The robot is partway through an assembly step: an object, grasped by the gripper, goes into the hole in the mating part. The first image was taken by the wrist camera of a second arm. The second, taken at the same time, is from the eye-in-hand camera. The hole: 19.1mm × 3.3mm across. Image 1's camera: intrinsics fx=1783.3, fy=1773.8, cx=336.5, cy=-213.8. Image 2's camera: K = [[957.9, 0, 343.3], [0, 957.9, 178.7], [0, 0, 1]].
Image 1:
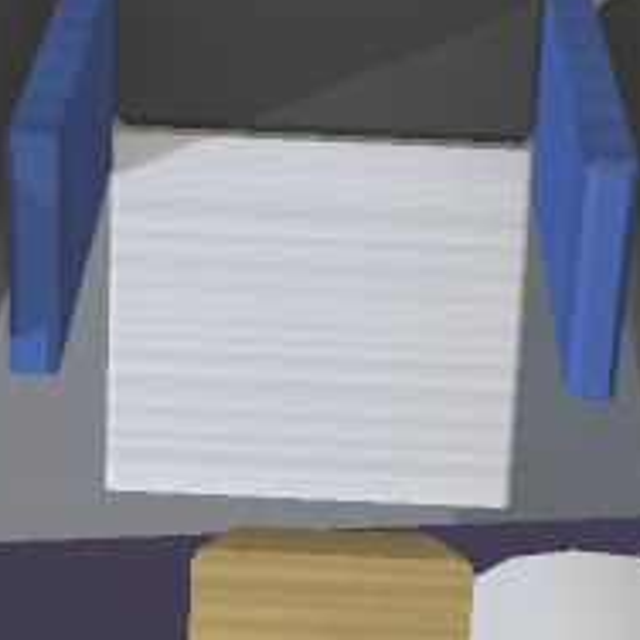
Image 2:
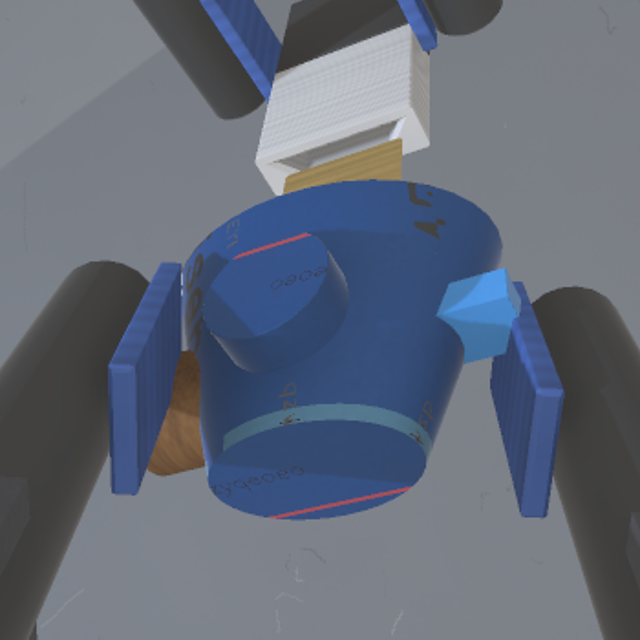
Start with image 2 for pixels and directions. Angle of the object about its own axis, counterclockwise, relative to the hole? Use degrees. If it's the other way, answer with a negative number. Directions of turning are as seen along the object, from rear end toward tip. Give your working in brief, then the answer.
Across its tip, its midline runs from (295, 180) to (400, 145)
Matched to the hole, that would run from (295, 180) to (400, 145)
So it's rolled about 0°
=> 0

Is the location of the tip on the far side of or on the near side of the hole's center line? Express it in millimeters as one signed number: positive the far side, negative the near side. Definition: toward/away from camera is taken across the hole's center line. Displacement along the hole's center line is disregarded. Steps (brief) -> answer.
Image 2: tip at (347, 163), hole at (341, 153)
Image 1: tip at (333, 542), hole at (308, 464)
Let g be the gap along the axis, d the offset away from image 2's camera, and s the offset to the right in image 2
s ≈ 1.0 mm
In image 2 it looks 1.3 mm out along the axis: 0.6 g + 0.8 d = 1.3
In image 1 it looks 4.6 mm out along the axis: 0.83 g - 0.48 d - 0.28 s = 4.6
Solving: g = 4.8 mm, d = -1.9 mm
=> -1.9

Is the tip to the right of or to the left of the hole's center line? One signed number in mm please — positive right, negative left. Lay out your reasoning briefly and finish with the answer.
Tip at (347, 163), hole at (341, 153)
Gap along the axis ≈ 4.7 mm
Pushed straight in, it lands at (349, 143)
Its miss has a component of 7.0 px right
Scale that way ≈ 7.05 px/mm
Offset = 7.0 / 7.05 = 1.0 mm
=> 1.0

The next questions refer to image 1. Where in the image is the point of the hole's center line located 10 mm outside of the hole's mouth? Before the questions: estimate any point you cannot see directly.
(302, 602)

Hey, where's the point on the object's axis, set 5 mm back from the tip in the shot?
(330, 612)

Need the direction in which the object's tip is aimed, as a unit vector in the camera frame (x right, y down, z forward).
[0.04, -0.98, -0.22]

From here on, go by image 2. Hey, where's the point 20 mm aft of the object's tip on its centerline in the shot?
(336, 263)

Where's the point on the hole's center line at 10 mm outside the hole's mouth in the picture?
(336, 197)

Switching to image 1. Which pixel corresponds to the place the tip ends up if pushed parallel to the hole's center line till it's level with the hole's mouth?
(337, 476)
